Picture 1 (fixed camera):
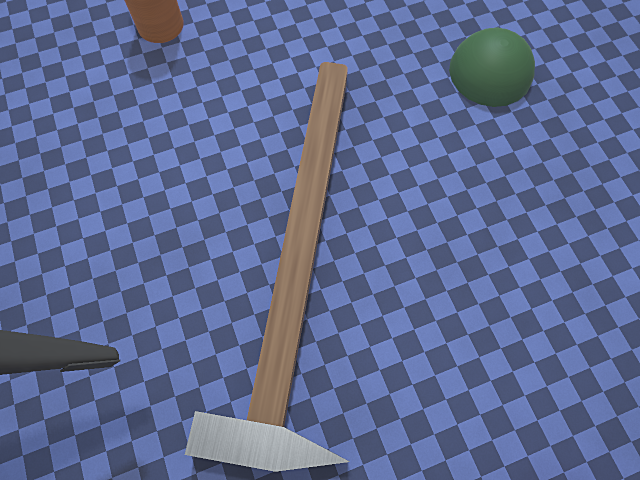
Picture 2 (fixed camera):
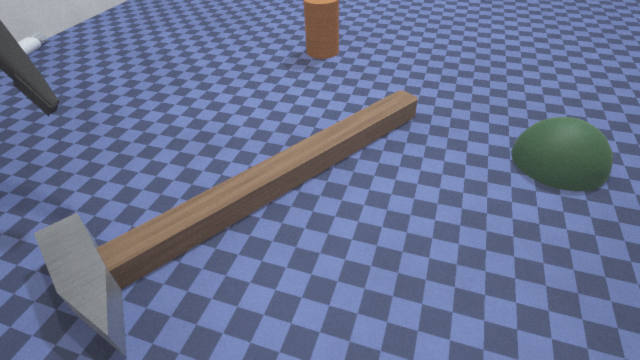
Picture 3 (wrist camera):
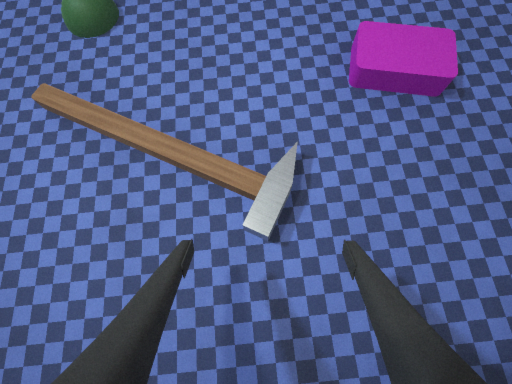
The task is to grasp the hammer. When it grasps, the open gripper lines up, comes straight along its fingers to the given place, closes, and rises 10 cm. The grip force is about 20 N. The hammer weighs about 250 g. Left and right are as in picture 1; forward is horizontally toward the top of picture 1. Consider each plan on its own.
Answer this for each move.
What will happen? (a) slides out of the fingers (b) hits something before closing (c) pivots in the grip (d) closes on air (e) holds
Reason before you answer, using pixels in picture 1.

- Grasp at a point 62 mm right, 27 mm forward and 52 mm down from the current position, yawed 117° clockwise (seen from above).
Open fingertips: (209, 386) and (366, 422)
Their height above the table: 11 mm
Way in: clear.
The fingers overlap it by 11 mm from their tips.
Width at the pads: 18 mm
Once gripped, the pads press on it head-on.
Weight: about 250 g
Center of mass: (264, 404)
The pads can hold that.
Answer: e

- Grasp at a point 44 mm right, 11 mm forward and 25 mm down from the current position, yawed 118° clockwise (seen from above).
Open fingertips: (159, 414) and (334, 459)
Their height above the table: 38 mm
Way in: clear.
Between the pads: nothing. They close 20 mm short of it.
Answer: d

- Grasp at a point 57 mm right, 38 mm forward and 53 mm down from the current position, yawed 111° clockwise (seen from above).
Open fingertips: (199, 374) and (357, 392)
Their height above the table: 11 mm
Way in: clear.
The fingers overlap it by 11 mm from their tips.
Width at the pads: 19 mm
Once gripped, the pads press on it head-on.
Weight: about 250 g
Center of mass: (264, 404)
The pads can hold that.
Answer: e
